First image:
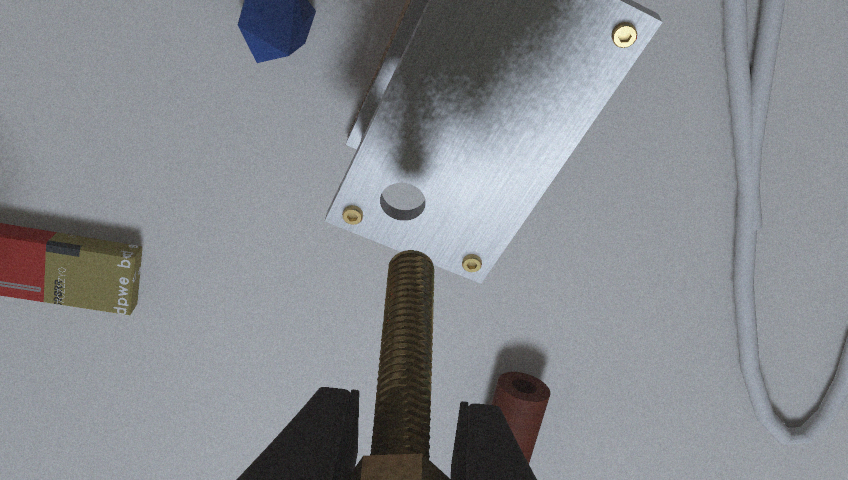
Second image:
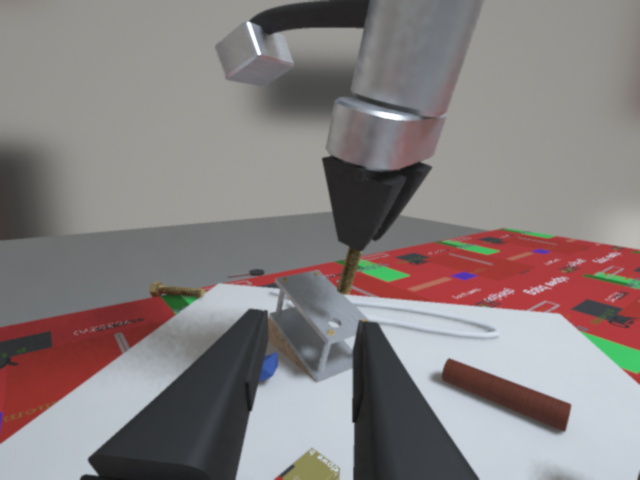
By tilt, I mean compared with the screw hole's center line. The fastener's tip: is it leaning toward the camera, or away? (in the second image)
toward

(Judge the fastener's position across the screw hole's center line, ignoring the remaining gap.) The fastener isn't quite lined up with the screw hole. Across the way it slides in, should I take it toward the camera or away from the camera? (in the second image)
toward

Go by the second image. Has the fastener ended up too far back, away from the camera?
Yes
